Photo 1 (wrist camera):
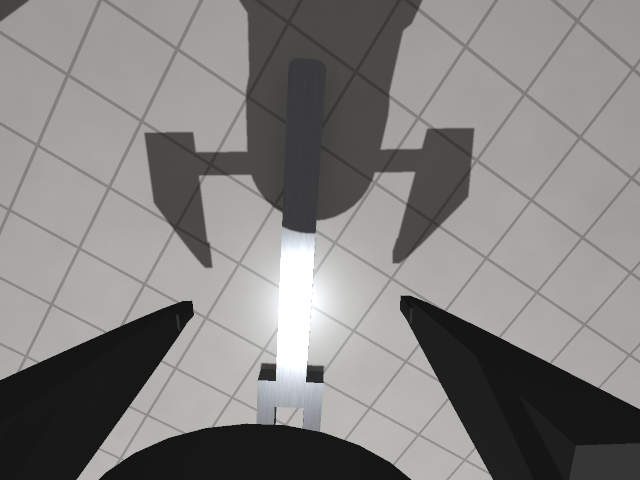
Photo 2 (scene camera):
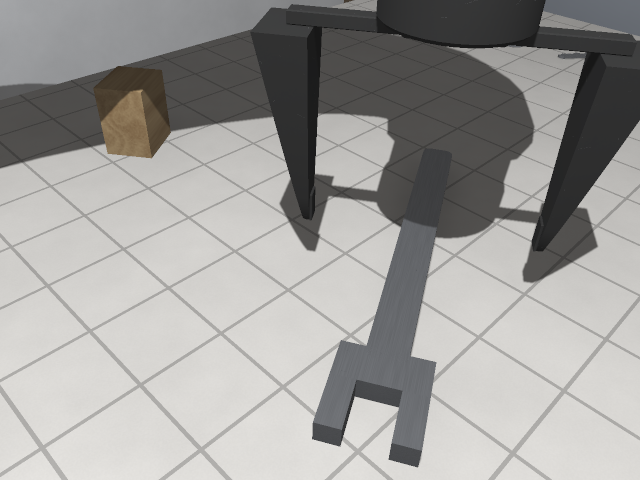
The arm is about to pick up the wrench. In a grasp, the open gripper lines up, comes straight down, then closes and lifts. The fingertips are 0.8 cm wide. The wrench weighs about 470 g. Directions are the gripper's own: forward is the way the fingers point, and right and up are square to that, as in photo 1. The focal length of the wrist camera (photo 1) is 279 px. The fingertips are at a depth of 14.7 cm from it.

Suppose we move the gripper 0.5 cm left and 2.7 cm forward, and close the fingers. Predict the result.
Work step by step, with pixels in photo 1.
Open fingertips: (203, 289) and (378, 284)
Their height above the table: 0.6 cm
Way in: clear.
The fingers overlap it by 0.6 cm from their tips.
Width at the pads: 1.9 cm
Once gripped, the pads press on it about 5° from head-on.
Weight: about 470 g
Center of mass: (296, 289), 0.2 cm horizontally from the middle of where it's gripped
The pads can hold that.
Answer: It's held firmly, and lifts cleanly.

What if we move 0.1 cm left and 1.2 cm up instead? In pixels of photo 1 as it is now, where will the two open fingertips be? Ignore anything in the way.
(188, 287) and (398, 282)

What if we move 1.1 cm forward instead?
(201, 299) and (394, 294)
